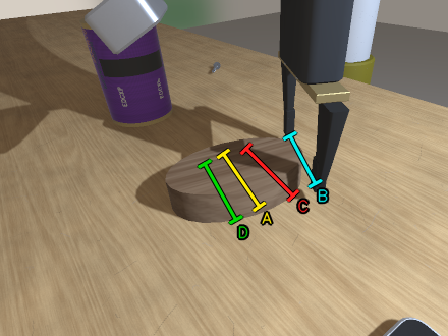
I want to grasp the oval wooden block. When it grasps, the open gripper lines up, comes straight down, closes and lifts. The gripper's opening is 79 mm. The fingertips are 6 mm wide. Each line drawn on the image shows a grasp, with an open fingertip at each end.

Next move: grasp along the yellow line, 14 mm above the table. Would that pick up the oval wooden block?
Yes.
